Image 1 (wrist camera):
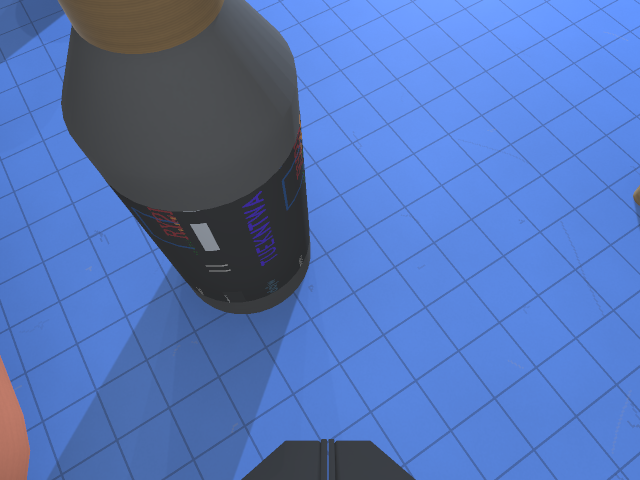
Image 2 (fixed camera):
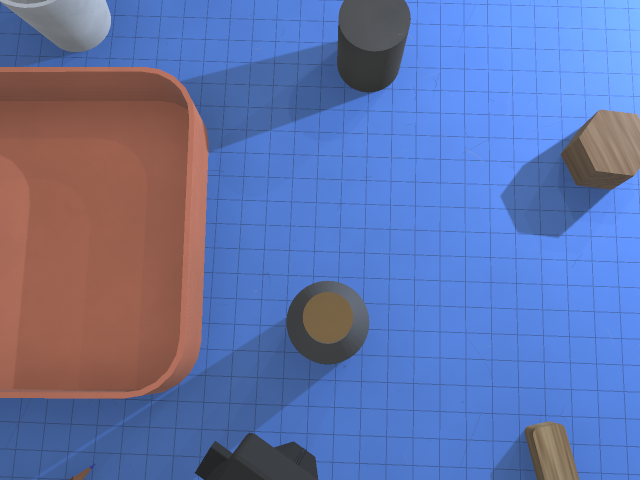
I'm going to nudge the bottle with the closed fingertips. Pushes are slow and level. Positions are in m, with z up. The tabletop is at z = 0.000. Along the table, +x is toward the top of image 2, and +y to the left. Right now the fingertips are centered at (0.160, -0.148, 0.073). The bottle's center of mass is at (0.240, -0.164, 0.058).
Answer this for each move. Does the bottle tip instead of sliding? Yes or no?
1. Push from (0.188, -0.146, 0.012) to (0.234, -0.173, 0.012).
No
